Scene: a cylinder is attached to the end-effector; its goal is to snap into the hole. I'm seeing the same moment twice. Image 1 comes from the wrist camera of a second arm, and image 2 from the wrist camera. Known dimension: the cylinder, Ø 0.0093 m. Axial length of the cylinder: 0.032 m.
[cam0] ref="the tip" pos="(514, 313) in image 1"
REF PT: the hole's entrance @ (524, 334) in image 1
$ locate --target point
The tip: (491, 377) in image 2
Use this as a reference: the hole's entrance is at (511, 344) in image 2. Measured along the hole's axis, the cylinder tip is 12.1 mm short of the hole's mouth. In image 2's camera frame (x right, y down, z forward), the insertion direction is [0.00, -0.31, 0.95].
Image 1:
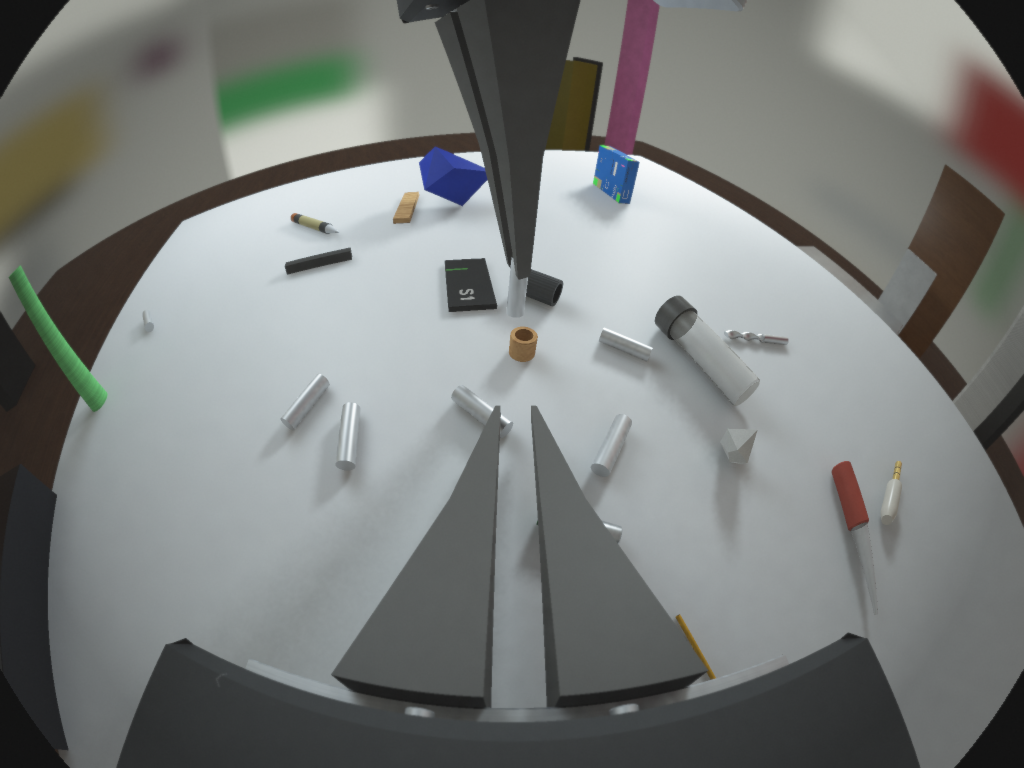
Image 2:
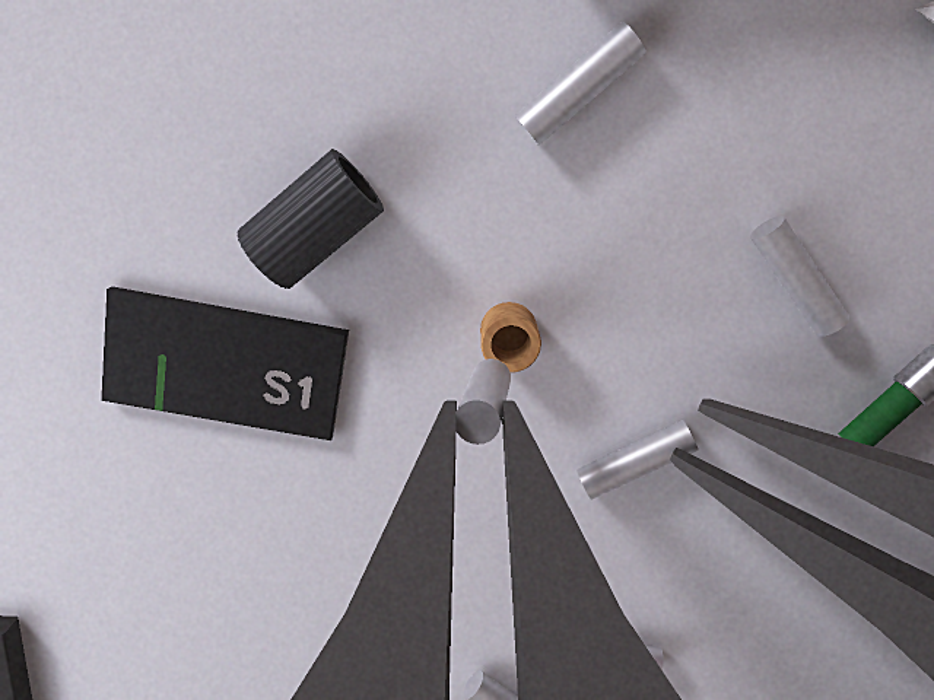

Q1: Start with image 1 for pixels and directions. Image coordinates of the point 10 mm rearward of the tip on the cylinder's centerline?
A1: (516, 296)

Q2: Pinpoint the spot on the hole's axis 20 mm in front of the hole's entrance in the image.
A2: (527, 305)

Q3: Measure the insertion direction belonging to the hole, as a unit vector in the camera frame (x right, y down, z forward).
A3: [-0.07, 0.66, 0.75]

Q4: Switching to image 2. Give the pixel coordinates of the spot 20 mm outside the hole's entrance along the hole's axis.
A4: (515, 371)

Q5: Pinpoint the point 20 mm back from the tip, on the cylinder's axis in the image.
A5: (483, 403)

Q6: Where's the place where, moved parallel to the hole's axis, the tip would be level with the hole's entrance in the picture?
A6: (490, 361)

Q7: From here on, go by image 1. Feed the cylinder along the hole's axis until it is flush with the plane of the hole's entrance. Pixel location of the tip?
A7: (513, 330)

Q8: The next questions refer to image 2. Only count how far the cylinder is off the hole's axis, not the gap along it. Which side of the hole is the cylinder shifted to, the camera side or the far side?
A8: The far side, 3.7 mm.

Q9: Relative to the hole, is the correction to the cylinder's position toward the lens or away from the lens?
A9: Toward the lens

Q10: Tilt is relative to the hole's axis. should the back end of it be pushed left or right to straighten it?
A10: right

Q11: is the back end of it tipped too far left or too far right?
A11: left

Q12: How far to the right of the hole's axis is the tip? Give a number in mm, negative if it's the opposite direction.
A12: -5.7

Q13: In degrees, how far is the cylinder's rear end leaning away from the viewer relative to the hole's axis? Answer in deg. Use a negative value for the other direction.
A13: -4.4

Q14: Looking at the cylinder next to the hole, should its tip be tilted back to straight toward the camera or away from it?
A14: Its tip should be tilted back toward the camera.
